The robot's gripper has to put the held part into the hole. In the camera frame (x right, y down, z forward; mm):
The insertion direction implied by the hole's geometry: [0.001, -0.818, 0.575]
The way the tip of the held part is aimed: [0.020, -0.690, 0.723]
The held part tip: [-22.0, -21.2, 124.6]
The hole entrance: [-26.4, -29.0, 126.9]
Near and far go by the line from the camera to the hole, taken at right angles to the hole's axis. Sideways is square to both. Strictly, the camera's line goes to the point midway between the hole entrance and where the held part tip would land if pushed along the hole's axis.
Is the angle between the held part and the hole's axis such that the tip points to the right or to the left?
Right
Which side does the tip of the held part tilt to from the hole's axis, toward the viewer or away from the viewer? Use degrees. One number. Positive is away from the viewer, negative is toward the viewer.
11
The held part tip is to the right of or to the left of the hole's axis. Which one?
Right
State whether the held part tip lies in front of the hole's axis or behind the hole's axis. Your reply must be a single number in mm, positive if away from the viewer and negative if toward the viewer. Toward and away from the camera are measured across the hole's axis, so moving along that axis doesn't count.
1
